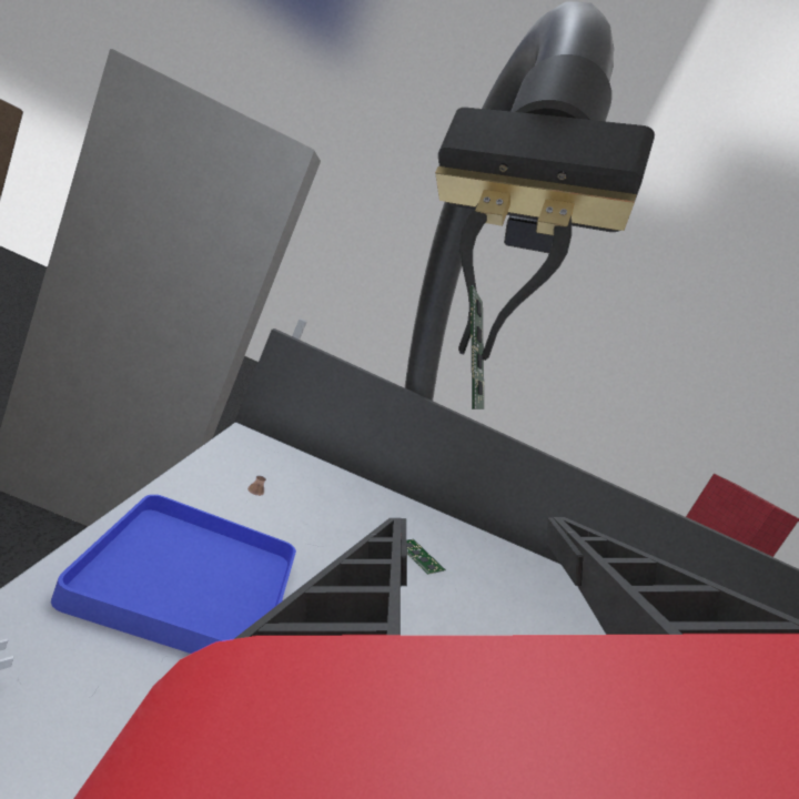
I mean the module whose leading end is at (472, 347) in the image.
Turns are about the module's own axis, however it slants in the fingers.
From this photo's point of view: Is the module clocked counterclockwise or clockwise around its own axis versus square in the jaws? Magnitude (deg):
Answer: counterclockwise, 17.0°
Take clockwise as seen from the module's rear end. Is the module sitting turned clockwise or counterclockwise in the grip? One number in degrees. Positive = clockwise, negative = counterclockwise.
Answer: 17.0
